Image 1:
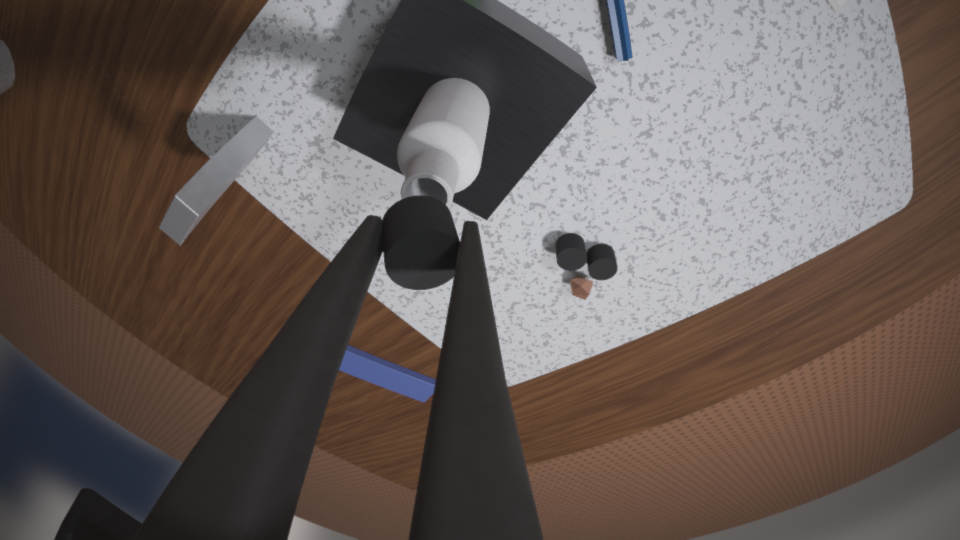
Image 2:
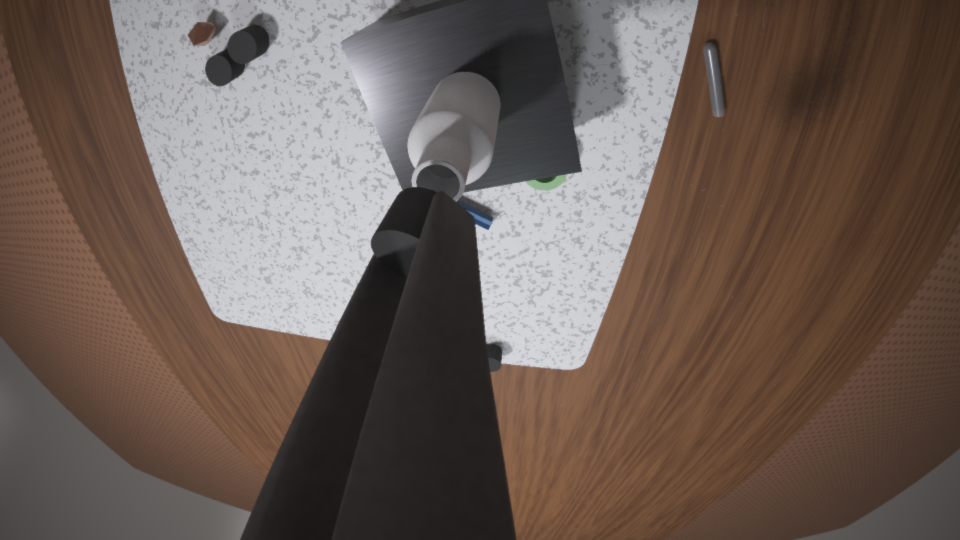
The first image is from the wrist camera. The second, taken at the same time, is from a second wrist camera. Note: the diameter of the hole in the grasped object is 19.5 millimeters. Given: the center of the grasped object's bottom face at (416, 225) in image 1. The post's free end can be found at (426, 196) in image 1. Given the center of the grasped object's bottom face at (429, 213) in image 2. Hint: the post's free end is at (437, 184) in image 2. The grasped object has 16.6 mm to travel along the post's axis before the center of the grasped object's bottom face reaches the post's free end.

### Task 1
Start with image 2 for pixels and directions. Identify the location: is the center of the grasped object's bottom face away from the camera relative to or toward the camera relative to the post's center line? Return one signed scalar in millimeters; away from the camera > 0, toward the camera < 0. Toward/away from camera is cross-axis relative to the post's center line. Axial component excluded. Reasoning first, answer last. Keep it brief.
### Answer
Image 2: leading end at (429, 213), post at (437, 184)
Image 1: leading end at (416, 225), post at (426, 196)
Let g be the gap along the axis, d the offset away from image 2's camera, and s the offset to the right in image 2
s ≈ 0.4 mm
In image 2 it looks 9.2 mm out along the axis: 0.54 g + 0.84 d = 9.2
In image 1 it looks 9.2 mm out along the axis: 0.58 g - 0.55 d - 0.6 s = 9.2
Solving: g = 16.6 mm, d = 0.3 mm
Final answer: +0.3
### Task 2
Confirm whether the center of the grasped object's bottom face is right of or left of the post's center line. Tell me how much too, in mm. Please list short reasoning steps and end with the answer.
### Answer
Leading end at (429, 213), post at (437, 184)
Gap along the axis ≈ 16.6 mm
Pushed straight on, it lands at (438, 185)
Its miss has a component of 1.1 px right
Scale that way ≈ 3.06 px/mm
Offset = 1.1 / 3.06 = 0.4 mm
Final answer: Right, 0.4 mm
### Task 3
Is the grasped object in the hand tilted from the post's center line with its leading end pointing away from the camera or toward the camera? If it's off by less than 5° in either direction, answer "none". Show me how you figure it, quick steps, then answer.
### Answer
If it were straight, the grasped object would be seen about 36° from end-on
It's seen about 53° from end-on
Its back end leans 53 - 36 = 17° away from the camera, so its leading end points toward the camera
Final answer: Toward
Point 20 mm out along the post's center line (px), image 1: (414, 233)
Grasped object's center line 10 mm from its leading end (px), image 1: (421, 245)
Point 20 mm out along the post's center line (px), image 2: (426, 219)
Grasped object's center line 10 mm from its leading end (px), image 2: (416, 238)
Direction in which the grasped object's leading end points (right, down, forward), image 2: [0.31, -0.78, 0.54]
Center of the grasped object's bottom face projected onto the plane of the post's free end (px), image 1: (426, 195)
